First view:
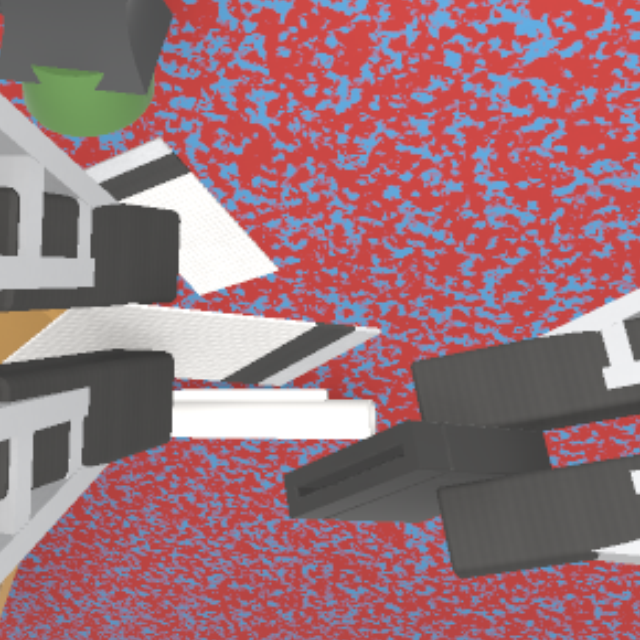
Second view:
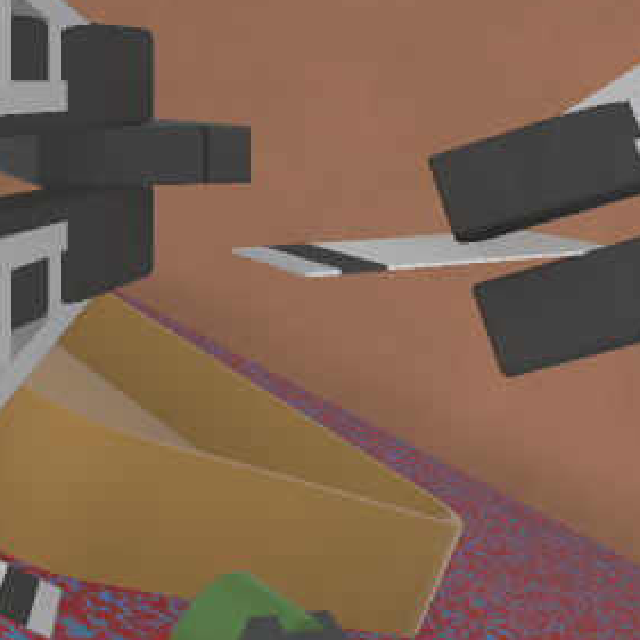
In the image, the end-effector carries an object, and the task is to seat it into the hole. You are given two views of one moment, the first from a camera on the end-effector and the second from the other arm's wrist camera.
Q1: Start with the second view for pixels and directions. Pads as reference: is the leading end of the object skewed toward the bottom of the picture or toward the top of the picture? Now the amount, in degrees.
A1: Up, 4 deg
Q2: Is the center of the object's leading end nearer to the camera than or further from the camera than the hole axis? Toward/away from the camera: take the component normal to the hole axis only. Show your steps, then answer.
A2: The second view: leading end at (267, 261), hole at (205, 148)
The first view: leading end at (327, 358), hole at (346, 471)
Let g be the gap along the axis, d the offset away from the second view's camera, and s the offset downward in the second view
s ≈ 13.6 mm
In the second view it looks 6.9 mm out along the axis: 0.93 g - 0.37 d + 0.02 s = 6.9
In the first view it looks 2.8 mm out along the axis: 0.76 g + 0.63 d + 0.12 s = 2.8
Solving: g = 5.3 mm, d = -4.6 mm
=> Nearer
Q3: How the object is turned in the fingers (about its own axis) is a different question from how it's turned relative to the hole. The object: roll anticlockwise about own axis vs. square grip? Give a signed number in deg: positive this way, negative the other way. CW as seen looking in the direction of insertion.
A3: 25
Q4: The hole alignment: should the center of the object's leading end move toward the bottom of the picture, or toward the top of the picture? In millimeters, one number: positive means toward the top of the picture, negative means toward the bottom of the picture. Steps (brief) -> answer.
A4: Leading end at (267, 261), hole at (205, 148)
Gap along the axis ≈ 5.3 mm
Pushed straight in, it lands at (225, 263)
Its miss has a component of 115.7 px toward the bottom of the picture
Scale that way ≈ 8.52 px/mm
Offset = 115.7 / 8.52 = 13.6 mm
=> 13.6
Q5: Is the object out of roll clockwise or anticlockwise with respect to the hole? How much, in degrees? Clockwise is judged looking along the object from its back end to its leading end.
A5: 0 deg
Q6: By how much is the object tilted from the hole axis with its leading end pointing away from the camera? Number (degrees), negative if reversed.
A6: 0
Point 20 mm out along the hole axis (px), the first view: (219, 464)
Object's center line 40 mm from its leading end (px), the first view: (49, 334)
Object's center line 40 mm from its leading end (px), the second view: (558, 240)
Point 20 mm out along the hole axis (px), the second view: (354, 145)
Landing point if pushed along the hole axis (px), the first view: (359, 362)
